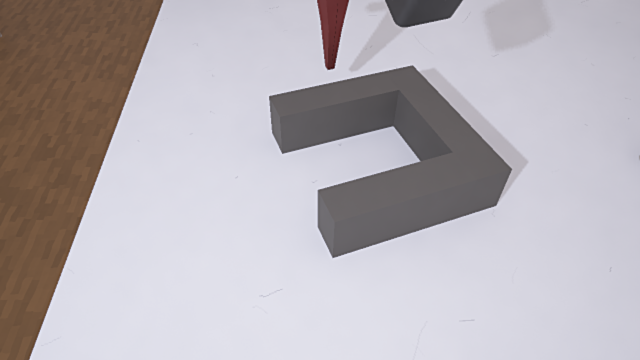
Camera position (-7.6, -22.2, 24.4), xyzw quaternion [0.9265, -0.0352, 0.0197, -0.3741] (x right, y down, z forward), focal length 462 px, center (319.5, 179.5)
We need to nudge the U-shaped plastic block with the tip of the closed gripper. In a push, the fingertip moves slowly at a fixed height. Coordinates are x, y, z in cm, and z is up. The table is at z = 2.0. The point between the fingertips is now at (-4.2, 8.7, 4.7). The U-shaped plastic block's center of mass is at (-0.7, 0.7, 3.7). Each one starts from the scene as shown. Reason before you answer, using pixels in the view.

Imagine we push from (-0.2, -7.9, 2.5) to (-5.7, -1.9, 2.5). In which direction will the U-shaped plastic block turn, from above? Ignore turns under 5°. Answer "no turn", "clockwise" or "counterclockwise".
Center of mass: (392, 145)
Path: (425, 261) to (320, 187)
Looking along the push, its line passes 5.4 cm left of the center of mass.
Pushing on the left turns it clockwise.
Answer: clockwise

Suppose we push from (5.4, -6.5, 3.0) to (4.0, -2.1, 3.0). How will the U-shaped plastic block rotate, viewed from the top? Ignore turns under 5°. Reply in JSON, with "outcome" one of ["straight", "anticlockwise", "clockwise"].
Center of mass: (392, 145)
Path: (514, 230) to (469, 178)
Looking along the push, its line passes 3.6 cm right of the center of mass.
Pushing on the right turns it counterclockwise.
Answer: {"outcome": "anticlockwise"}

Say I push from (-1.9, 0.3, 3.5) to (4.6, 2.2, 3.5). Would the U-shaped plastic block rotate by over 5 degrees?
Center of mass: (392, 145)
Path: (374, 151) to (460, 128)
The line of the push goes through the center of mass.
That leaves almost no lever to turn it.
Answer: No.

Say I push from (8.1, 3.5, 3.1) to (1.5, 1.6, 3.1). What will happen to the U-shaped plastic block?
Center of mass: (392, 145)
Path: (500, 119) to (419, 141)
Looking along the push, its line passes 0.2 cm right of the center of mass.
That leaves almost no lever to turn it.
Answer: It slides along with almost no turn.

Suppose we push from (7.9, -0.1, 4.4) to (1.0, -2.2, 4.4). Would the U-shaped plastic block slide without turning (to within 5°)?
Center of mass: (392, 145)
Path: (522, 138) to (427, 165)
Looking along the push, its line passes 3.2 cm left of the center of mass.
Pushing on the left turns it clockwise.
Answer: No

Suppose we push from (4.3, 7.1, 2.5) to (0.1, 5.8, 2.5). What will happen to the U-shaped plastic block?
Center of mass: (392, 145)
Path: (437, 99) to (387, 111)
Looking along the push, its line passes 4.7 cm right of the center of mass.
Pushing on the right turns it counterclockwise.
Answer: It slides, and turns counterclockwise by about 15° (seen from above).
